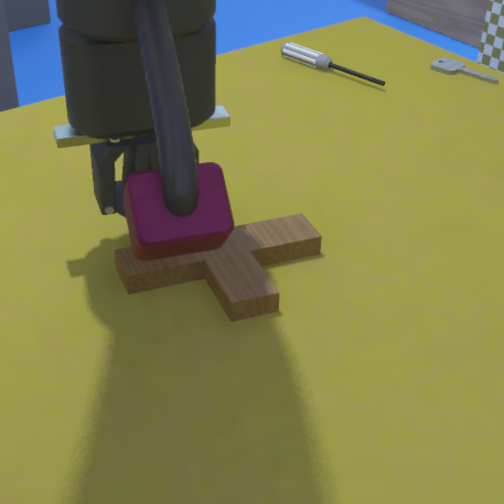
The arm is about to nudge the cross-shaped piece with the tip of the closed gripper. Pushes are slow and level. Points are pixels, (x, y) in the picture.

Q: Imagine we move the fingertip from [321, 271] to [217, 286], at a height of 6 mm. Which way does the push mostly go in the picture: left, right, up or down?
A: left

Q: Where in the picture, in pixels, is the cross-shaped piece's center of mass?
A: [218, 252]

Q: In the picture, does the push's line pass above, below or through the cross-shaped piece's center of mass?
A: Below it

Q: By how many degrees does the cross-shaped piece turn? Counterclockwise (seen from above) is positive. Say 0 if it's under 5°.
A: -32
